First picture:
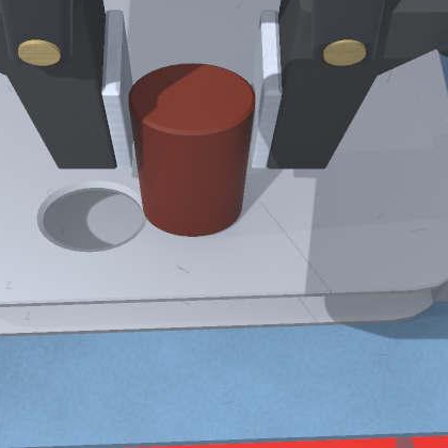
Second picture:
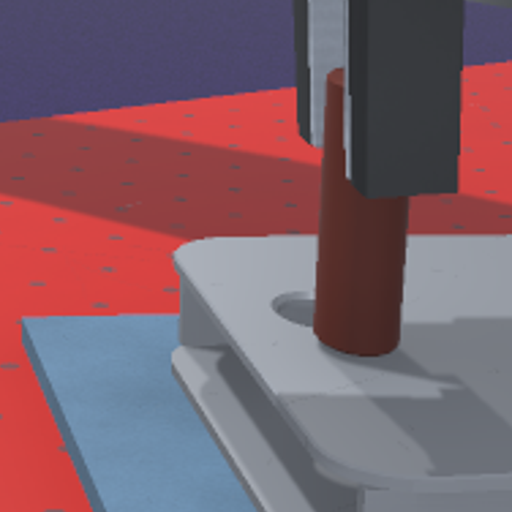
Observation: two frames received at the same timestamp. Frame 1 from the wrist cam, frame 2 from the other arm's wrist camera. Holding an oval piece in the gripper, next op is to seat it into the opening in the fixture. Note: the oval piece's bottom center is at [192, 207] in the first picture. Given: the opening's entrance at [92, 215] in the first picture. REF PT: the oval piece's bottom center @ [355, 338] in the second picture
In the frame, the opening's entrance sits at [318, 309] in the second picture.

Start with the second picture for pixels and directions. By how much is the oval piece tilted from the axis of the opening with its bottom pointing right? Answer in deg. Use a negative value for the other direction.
0
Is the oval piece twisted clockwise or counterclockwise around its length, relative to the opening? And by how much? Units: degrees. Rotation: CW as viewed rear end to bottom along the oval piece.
2° clockwise
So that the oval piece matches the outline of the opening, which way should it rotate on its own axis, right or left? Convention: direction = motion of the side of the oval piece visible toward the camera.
right
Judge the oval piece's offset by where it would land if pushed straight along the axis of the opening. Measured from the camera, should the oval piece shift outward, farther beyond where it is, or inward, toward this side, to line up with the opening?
Outward
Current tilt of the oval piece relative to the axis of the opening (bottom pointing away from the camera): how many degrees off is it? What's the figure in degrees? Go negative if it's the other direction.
0
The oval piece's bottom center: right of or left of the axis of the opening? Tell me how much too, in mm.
5.9 mm right
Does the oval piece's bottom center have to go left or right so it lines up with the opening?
left
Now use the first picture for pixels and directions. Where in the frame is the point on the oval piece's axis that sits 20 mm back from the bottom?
[192, 156]
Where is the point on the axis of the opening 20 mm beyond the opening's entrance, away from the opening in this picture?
[78, 166]
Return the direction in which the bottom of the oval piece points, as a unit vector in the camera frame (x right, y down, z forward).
[0.00, 0.47, 0.88]
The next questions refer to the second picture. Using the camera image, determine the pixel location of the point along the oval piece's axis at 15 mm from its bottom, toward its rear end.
[362, 239]
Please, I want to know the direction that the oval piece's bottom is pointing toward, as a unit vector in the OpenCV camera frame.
[-0.08, 0.92, 0.40]
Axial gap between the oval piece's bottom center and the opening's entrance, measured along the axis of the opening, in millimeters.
1.2 mm
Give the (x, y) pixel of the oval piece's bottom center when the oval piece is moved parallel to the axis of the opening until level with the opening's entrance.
[355, 346]
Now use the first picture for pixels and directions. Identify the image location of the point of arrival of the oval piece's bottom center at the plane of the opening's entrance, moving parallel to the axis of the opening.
[192, 209]
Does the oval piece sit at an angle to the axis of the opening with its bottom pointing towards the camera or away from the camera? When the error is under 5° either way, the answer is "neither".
neither
